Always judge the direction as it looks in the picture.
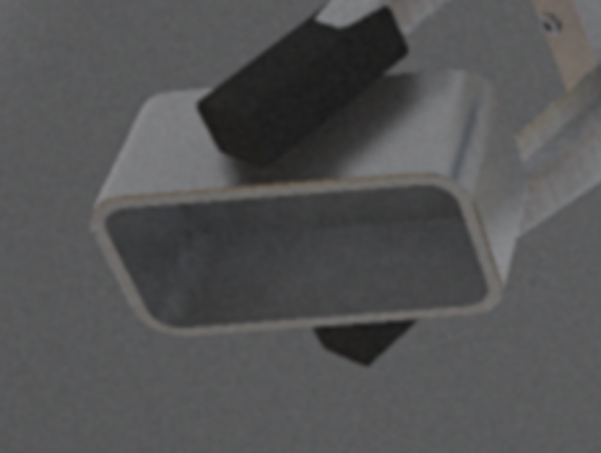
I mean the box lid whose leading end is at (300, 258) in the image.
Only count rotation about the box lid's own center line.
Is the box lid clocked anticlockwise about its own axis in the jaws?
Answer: no

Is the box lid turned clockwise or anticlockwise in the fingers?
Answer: clockwise
